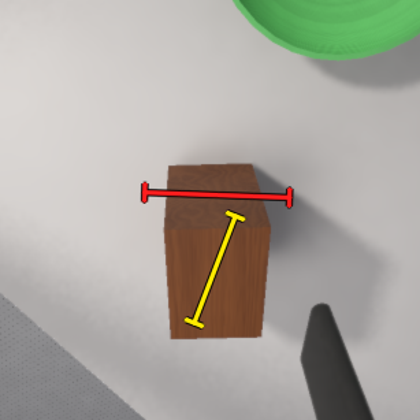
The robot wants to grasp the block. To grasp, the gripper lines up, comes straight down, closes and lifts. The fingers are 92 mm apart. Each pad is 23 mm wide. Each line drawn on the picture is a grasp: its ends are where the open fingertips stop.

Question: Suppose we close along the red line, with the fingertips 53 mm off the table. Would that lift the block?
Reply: Yes.
